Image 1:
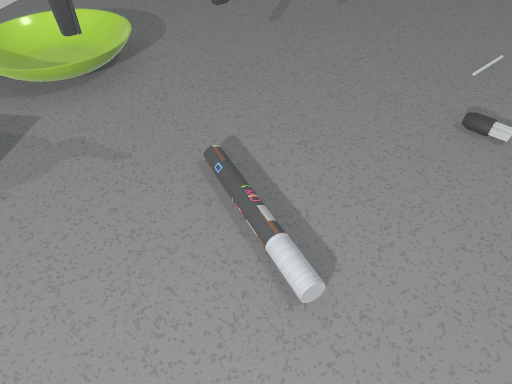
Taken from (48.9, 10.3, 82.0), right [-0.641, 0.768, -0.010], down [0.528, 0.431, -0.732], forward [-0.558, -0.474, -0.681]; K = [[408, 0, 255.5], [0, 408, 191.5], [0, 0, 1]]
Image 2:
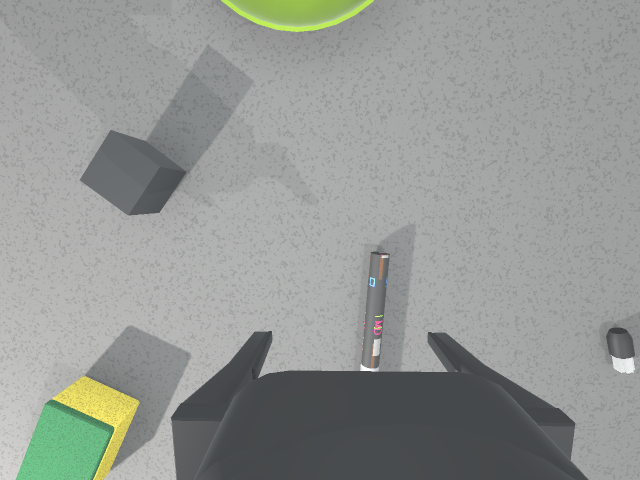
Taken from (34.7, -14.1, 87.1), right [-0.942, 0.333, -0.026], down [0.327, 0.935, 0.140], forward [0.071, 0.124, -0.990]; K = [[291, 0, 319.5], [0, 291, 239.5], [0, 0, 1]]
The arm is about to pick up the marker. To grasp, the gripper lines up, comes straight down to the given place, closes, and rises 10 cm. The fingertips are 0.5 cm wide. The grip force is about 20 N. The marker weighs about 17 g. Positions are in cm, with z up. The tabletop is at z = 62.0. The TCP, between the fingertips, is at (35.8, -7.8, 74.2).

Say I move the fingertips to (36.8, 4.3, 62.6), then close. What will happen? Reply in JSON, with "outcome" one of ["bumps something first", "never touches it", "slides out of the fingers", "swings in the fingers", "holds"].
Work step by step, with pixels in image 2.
Open fingertips: (333, 397) and (411, 398)
Their height above the table: 0.6 cm
Way in: clear.
The fingers overlap it by 1.0 cm from their tips.
Width at the pads: 1.5 cm
Once gripped, the pads press on it head-on.
Weight: about 17 g
Center of mass: (372, 332), 6.5 cm horizontally from the middle of where it's gripped
The pads can hold that.
Answer: {"outcome": "holds"}

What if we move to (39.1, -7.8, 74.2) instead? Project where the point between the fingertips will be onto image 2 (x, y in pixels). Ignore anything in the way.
(284, 357)

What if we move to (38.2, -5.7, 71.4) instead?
(318, 358)

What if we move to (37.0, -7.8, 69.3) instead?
(326, 305)

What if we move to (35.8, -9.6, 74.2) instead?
(336, 300)

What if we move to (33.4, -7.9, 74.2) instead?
(398, 318)

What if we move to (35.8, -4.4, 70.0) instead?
(361, 353)

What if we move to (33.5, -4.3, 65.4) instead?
(384, 314)
